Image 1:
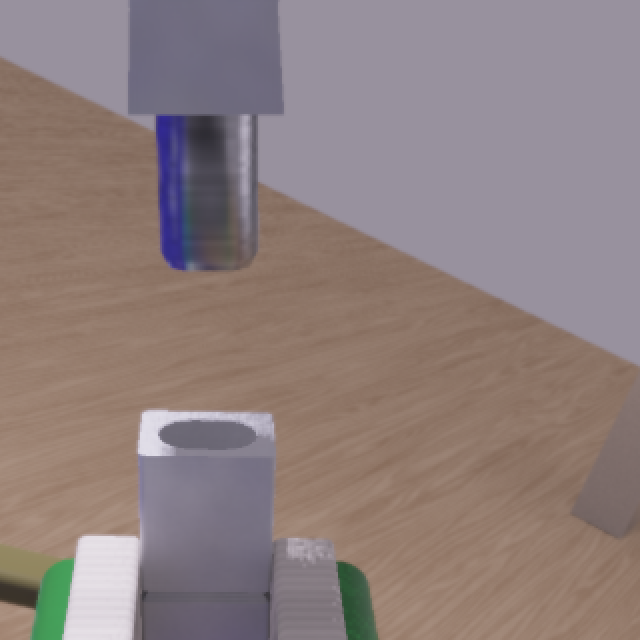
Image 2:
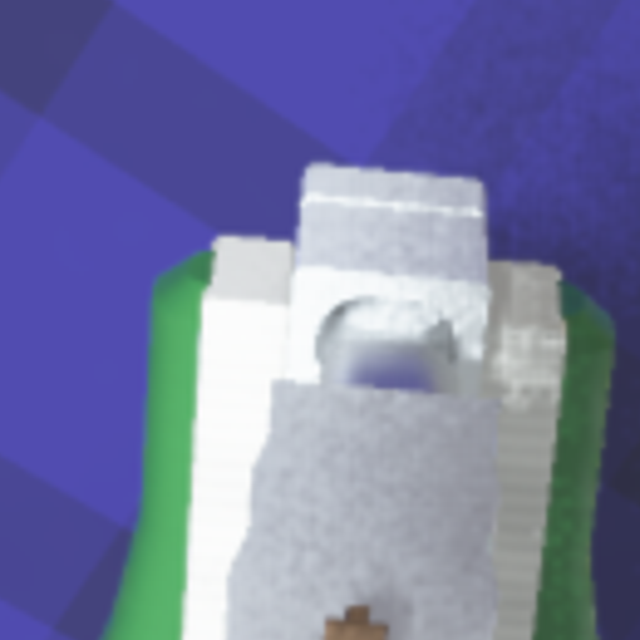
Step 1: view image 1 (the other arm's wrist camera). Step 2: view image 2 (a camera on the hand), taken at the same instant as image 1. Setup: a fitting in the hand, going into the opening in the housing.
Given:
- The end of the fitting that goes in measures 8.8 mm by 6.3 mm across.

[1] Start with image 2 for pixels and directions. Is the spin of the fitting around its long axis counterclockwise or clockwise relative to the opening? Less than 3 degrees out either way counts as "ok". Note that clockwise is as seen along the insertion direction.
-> ok
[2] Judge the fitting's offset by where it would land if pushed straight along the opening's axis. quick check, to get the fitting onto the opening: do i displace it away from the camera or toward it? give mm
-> away from the camera, 3 mm
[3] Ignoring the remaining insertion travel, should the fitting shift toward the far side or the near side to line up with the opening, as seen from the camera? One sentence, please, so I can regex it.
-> It should shift toward the far side.
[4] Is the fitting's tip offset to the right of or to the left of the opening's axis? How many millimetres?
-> 0 mm
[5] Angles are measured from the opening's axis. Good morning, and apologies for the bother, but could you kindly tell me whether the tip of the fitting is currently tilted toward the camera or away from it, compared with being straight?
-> Away
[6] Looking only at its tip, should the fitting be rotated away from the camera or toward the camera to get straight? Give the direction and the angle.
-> Toward the camera, 4°
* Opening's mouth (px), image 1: [207, 433]
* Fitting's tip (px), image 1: [209, 263]
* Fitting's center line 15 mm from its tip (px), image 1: [205, 88]
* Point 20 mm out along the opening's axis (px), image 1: [209, 221]
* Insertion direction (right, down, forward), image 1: [-0.04, 0.86, 0.52]
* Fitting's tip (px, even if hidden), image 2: [389, 385]
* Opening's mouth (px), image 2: [386, 349]
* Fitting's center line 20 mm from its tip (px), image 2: [377, 487]
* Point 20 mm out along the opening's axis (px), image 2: [382, 461]
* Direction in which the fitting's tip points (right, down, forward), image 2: [0.01, -0.44, 0.90]
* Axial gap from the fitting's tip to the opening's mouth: 15 mm
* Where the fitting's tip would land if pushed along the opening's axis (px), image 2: [391, 303]
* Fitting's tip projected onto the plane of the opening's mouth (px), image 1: [208, 420]
